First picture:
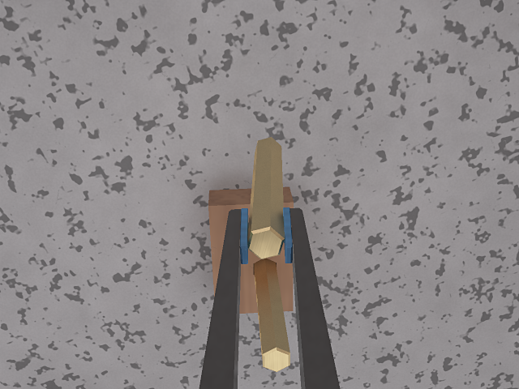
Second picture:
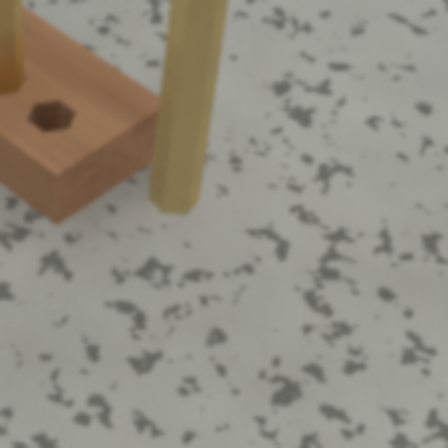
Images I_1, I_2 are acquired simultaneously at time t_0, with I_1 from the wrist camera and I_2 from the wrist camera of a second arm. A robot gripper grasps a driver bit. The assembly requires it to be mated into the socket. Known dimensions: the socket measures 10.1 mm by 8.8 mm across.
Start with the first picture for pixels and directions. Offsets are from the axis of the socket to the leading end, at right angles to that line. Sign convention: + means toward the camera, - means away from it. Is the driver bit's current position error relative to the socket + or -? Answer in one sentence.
The error is +.
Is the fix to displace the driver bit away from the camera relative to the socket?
Yes
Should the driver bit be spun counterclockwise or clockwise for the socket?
Counterclockwise
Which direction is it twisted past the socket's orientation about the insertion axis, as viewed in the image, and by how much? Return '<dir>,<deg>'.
clockwise,15
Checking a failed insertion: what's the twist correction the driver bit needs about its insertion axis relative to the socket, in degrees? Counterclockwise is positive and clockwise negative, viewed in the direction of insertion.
15°
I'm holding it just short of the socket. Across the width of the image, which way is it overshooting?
To the right.
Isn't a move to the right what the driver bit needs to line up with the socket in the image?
No
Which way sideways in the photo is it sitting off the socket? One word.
right
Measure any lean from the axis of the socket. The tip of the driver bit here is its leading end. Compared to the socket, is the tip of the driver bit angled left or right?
Right.
